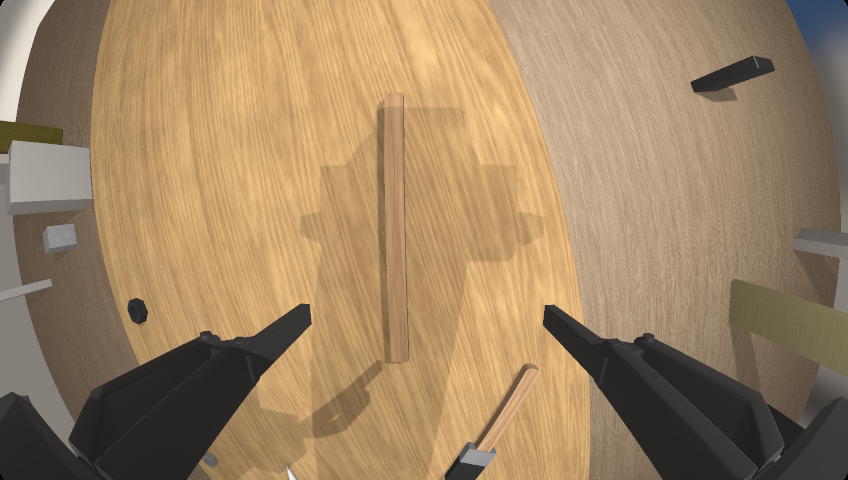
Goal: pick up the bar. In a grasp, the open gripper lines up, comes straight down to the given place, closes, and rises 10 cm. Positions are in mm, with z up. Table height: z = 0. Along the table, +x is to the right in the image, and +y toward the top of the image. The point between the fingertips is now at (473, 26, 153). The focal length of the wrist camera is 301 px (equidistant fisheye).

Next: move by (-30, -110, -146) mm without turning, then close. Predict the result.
The fingers miss it, and close on air.

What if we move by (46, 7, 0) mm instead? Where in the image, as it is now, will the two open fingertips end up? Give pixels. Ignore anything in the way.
(408, 303) and (624, 295)

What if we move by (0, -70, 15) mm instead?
(320, 448) and (532, 449)

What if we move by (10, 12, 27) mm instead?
(305, 310) and (593, 308)

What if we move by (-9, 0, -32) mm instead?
(316, 294) and (508, 296)
